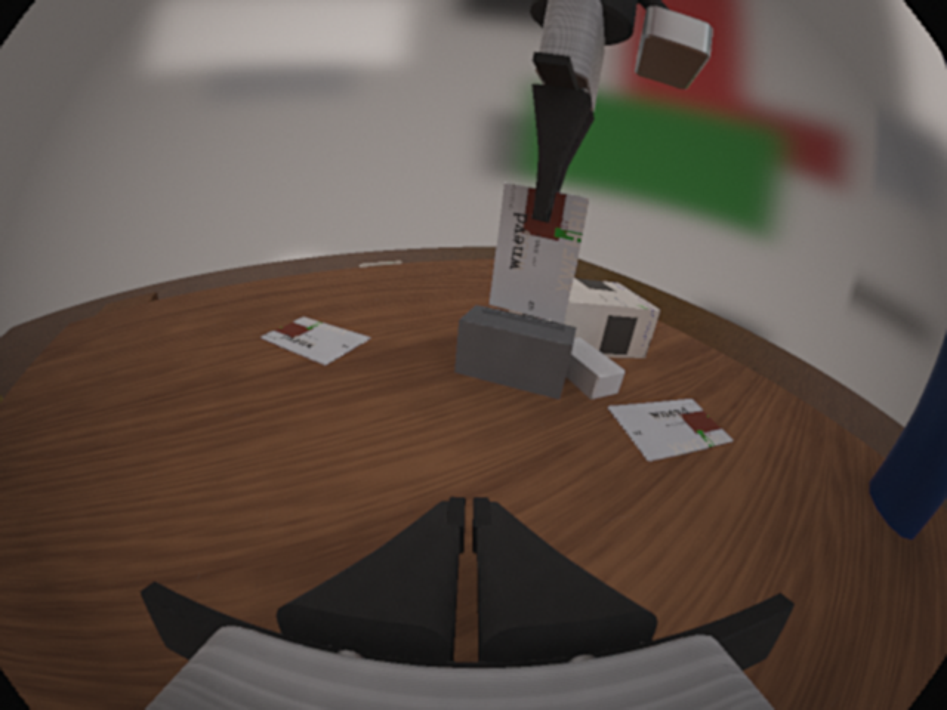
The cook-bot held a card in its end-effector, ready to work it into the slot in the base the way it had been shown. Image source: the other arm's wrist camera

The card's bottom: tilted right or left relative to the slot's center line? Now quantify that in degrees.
left, 1°
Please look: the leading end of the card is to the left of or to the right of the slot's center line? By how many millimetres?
right, 1 mm
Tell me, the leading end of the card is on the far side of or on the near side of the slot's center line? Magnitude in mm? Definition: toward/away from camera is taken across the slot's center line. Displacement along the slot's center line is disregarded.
Can't tell exactly from this view: somewhere between 1 mm to the near side and 12 mm to the far side. A closer look or another angle would help.
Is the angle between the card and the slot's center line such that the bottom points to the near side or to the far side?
far side
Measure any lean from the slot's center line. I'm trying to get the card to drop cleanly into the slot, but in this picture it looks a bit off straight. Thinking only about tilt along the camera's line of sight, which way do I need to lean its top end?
Away from the camera
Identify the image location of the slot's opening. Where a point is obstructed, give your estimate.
(524, 316)
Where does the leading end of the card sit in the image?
(525, 313)
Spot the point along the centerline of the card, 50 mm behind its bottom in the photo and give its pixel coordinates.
(537, 244)
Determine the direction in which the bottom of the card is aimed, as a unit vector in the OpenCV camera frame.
[-0.09, 0.84, 0.54]
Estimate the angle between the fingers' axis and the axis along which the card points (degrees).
6°
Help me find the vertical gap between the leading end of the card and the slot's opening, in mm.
1 mm
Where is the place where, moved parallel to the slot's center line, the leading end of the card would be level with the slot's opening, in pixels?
(525, 315)
